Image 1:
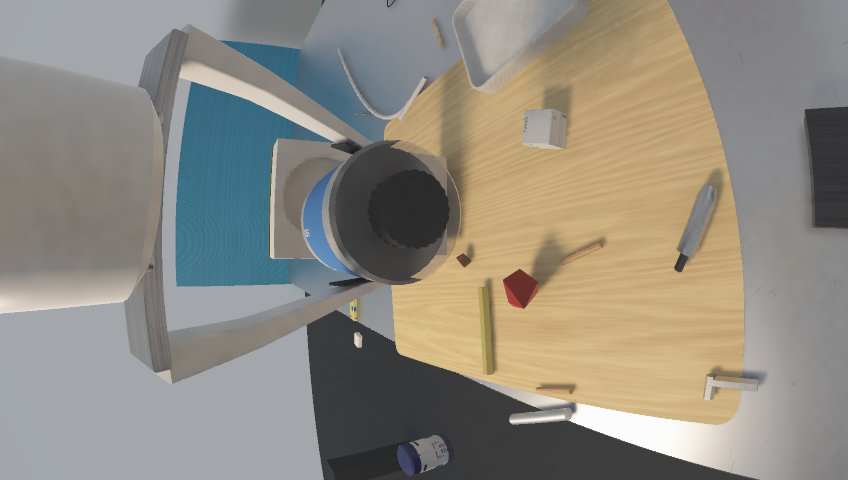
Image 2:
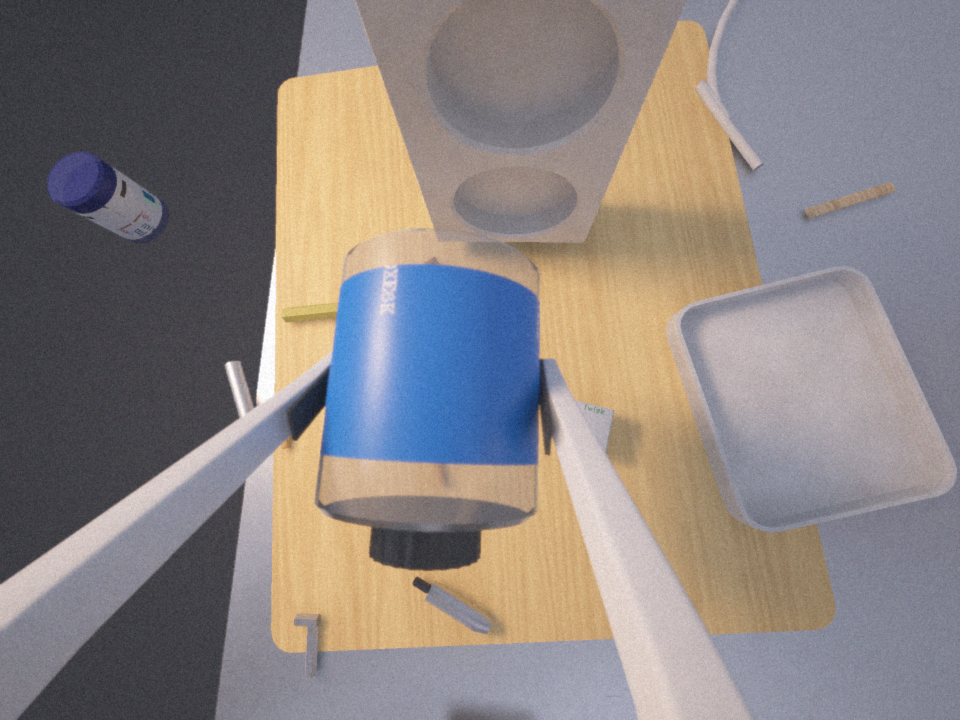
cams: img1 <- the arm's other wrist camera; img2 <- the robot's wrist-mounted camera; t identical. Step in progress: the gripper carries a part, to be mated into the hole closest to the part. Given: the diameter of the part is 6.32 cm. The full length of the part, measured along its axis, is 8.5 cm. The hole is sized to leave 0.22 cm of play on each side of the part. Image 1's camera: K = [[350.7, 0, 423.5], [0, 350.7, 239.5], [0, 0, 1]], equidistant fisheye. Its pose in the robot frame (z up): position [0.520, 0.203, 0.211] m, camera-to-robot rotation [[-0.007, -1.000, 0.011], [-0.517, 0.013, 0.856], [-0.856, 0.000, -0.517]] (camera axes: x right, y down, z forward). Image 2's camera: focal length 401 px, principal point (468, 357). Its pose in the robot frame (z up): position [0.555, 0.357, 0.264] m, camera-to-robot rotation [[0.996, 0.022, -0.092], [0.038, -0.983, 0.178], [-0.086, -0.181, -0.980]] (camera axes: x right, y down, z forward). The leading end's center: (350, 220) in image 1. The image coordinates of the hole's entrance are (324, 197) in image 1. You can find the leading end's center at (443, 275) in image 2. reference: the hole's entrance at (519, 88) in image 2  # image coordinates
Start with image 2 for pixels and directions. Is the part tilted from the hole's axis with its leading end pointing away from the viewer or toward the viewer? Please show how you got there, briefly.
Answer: If it were straight, the part would be seen about 68° from end-on
It's seen about 67° from end-on
Its rear end leans 68 - 67 = 1° toward the viewer, so its leading end points away from the viewer
Answer: away
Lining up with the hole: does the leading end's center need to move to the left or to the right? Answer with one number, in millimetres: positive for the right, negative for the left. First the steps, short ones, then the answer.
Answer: Leading end at (443, 275), hole at (519, 88)
Gap along the axis ≈ 72.4 mm
Pushed straight in, it lands at (455, 85)
Its miss has a component of 64.1 px to the left
Scale that way ≈ 2.77 px/mm
Offset = 64.1 / 2.77 = 23.1 mm
Answer: 23.1
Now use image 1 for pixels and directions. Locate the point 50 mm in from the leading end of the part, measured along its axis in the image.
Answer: (381, 214)
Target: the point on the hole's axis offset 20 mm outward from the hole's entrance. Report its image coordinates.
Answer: (331, 194)
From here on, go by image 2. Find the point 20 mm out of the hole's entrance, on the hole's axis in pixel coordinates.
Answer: (518, 137)
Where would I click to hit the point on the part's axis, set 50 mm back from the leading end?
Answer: (433, 429)
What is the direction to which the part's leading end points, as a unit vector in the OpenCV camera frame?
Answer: [0.05, -0.98, 0.21]
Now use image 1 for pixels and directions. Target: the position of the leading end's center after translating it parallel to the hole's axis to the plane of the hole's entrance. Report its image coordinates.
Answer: (321, 225)
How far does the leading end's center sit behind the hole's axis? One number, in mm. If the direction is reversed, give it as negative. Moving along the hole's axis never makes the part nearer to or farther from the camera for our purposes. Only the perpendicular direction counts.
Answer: -9.2
